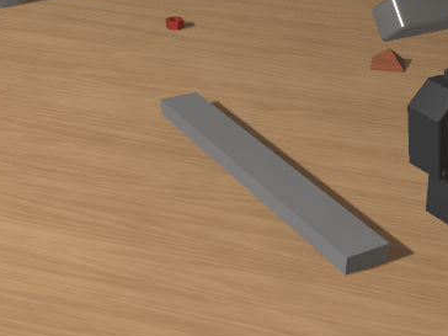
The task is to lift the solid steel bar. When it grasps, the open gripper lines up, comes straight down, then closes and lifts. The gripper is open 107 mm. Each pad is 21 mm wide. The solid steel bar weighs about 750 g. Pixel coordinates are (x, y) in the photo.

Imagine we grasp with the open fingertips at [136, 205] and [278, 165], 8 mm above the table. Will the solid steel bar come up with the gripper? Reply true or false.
false
